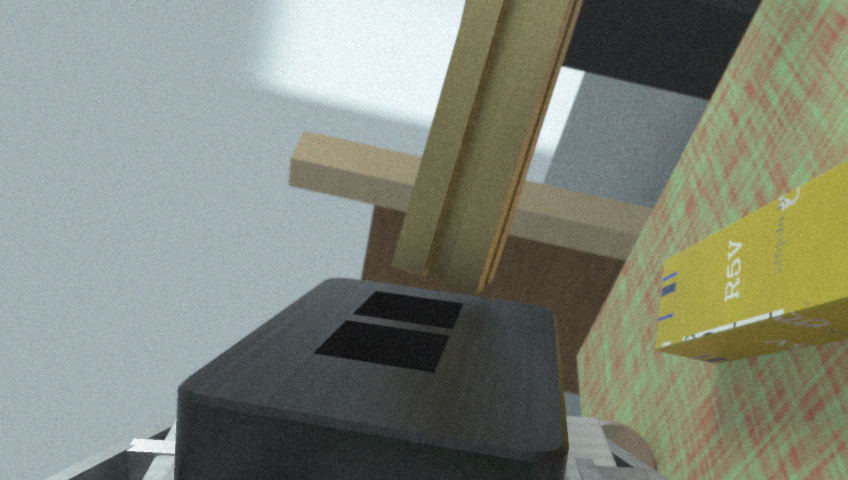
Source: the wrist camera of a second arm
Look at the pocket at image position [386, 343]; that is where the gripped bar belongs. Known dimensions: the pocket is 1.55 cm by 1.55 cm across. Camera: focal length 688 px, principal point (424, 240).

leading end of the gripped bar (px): (444, 272)
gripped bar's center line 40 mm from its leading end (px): (513, 44)
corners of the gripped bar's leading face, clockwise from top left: (391, 265), (418, 252), (493, 279), (474, 296)
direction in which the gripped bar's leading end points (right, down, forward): [-0.27, 0.94, 0.22]
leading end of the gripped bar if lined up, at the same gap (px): (389, 315)
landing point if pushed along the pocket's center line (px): (442, 294)
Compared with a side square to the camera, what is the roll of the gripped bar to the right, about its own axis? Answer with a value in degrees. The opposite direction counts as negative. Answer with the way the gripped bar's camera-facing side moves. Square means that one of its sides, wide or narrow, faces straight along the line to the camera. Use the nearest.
-12
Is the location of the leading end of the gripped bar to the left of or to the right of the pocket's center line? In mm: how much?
right, 7.7 mm
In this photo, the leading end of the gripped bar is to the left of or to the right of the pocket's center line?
right
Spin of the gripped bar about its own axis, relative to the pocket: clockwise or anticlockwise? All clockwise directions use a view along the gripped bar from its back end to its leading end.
clockwise
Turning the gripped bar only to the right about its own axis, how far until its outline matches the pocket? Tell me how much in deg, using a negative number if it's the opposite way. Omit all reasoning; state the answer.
8
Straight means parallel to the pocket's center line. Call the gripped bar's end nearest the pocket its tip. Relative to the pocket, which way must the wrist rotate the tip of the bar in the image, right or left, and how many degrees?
Right, 10 degrees
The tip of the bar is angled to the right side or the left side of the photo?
It is angled to the left side.
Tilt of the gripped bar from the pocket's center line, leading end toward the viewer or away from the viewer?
away
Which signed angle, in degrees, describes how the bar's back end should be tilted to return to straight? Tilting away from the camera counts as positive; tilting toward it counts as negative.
+3°
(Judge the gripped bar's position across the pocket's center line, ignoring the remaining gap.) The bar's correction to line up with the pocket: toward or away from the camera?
Toward
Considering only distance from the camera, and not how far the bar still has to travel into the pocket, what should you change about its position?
Move it closer to the camera
